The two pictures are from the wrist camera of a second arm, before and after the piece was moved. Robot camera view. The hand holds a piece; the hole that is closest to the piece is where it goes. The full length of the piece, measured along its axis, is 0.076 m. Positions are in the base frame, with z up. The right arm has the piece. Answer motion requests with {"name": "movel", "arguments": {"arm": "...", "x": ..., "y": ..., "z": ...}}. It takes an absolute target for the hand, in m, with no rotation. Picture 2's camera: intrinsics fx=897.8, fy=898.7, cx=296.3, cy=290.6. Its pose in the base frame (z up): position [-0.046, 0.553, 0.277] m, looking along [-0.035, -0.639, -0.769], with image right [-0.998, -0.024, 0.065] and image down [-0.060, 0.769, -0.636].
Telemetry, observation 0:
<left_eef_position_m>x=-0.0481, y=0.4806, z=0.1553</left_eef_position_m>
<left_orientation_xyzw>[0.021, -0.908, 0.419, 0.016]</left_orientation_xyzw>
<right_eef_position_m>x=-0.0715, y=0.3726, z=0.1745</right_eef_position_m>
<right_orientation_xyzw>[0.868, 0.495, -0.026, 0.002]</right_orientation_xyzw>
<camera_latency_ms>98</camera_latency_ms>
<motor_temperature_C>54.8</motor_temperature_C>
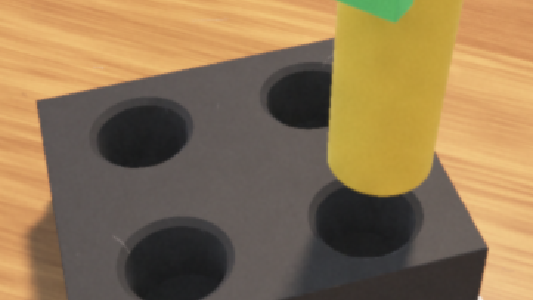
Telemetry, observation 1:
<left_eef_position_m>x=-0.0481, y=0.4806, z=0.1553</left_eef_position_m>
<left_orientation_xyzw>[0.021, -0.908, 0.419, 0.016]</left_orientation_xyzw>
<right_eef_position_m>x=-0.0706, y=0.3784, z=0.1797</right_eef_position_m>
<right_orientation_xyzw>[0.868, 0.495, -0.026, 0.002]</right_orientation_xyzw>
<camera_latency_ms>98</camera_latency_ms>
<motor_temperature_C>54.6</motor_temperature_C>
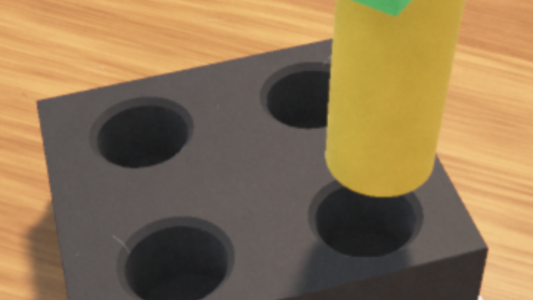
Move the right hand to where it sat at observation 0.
{"name": "movel", "arguments": {"arm": "right", "x": -0.0715, "y": 0.3726, "z": 0.1745}}
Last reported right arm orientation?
[0.868, 0.495, -0.026, 0.002]
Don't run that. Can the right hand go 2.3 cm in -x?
{"name": "movel", "arguments": {"arm": "right", "x": -0.0936, "y": 0.3784, "z": 0.1797}}
